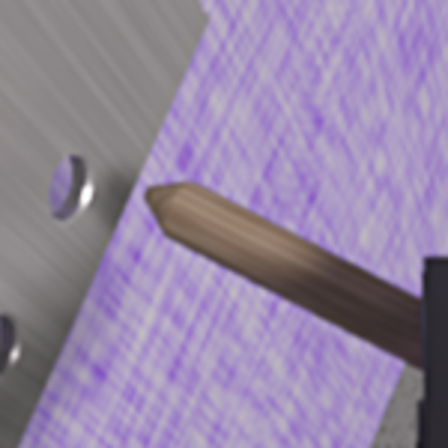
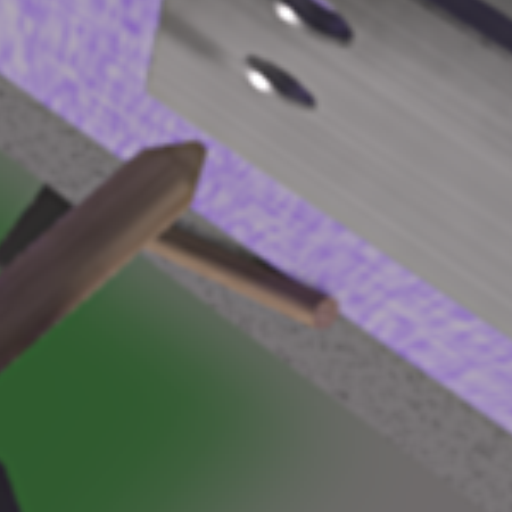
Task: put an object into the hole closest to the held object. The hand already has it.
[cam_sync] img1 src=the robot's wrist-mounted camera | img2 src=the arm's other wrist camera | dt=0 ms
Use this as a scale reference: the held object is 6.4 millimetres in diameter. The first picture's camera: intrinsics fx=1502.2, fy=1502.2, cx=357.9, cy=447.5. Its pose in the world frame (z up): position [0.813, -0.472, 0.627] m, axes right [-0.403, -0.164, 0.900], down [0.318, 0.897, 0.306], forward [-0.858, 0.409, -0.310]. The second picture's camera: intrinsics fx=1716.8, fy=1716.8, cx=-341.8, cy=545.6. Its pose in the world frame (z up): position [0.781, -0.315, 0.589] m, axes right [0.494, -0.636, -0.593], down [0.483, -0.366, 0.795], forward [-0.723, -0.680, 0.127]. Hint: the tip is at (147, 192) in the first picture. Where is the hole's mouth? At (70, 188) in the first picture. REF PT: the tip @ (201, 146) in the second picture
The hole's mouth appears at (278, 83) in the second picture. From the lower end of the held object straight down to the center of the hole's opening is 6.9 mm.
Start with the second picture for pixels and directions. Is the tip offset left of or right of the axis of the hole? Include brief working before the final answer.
Tip at (201, 146), hole at (278, 83)
Gap along the axis ≈ 6.9 mm
Pushed straight in, it lands at (253, 78)
Its miss has a component of 22.6 px left
Scale that way ≈ 12.23 px/mm
Offset = 22.6 / 12.23 = 1.8 mm
Answer: left
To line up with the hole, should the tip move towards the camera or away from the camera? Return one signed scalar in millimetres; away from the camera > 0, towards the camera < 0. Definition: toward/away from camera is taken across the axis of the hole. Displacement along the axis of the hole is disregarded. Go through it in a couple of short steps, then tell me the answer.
The second picture: tip at (201, 146), hole at (278, 83)
The first picture: tip at (147, 192), hole at (70, 188)
Let g be the gap along the axis, d the offset away from the second picture's camera, and s the offset to the right in the second picture
s ≈ -1.8 mm
In the second picture it looks 7.4 mm out along the axis: 0.96 g + 0.28 d = 7.4
In the first picture it looks -1.9 mm across the axis (down is positive): -0.93 d - 0.36 s = -1.9
Solving: g = 6.9 mm, d = 2.7 mm
Answer: -2.7
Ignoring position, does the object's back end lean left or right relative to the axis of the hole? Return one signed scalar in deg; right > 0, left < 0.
-11
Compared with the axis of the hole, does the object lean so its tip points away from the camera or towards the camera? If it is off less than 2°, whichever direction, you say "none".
away
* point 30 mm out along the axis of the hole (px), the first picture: (338, 269)
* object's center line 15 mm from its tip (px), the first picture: (275, 259)
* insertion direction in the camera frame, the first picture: [-0.90, -0.31, 0.31]
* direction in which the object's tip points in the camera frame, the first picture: [-0.87, -0.47, 0.15]
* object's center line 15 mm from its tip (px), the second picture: (65, 265)
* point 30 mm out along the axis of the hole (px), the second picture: (49, 380)
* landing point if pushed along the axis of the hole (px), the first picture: (89, 175)
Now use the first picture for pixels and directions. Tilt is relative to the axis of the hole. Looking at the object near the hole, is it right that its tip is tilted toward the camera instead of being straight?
Yes
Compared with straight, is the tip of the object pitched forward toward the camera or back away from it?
The tip is pitched forward toward the camera.
